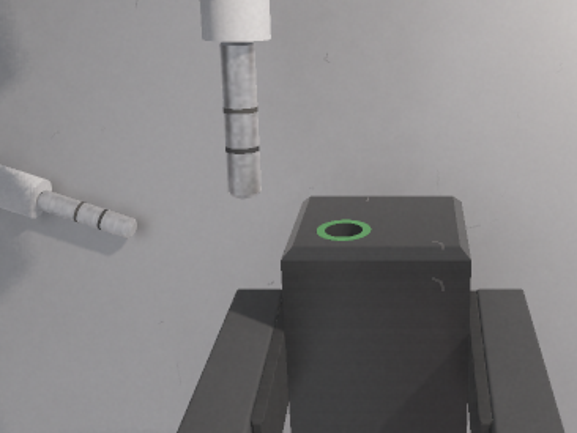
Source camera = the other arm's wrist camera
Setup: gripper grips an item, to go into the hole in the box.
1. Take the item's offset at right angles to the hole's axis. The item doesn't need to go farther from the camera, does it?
No, it doesn't.
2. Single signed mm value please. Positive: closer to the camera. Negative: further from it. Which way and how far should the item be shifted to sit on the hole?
16.7
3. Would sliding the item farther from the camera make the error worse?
Yes
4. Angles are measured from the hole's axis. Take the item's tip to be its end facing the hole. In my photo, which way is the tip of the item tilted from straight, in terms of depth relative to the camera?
Toward the camera
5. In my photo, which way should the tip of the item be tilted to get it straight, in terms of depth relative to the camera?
Away from the camera
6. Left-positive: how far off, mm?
17.8 mm
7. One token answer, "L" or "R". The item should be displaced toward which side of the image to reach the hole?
R
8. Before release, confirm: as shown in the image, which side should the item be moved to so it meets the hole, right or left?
Right
